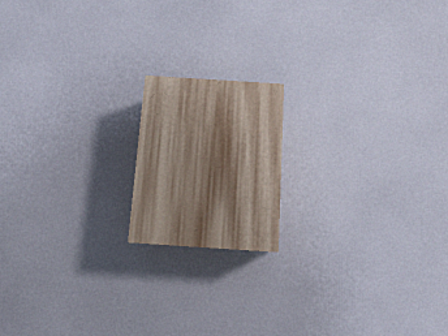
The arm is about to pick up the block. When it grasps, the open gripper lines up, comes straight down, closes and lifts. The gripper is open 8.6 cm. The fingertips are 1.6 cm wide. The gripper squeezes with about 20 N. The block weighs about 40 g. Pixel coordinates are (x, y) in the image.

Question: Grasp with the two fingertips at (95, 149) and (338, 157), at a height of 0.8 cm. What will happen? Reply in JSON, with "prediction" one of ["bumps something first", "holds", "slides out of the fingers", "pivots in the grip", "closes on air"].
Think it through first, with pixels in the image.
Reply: Way in: clear.
The fingers overlap it by 1.8 cm from their tips.
Width at the pads: 4.6 cm
Once gripped, the pads press on it head-on.
Weight: about 40 g
Center of mass: (209, 166), 0.5 cm horizontally from the middle of where it's gripped
The pads can hold that.
Answer: {"prediction": "holds"}
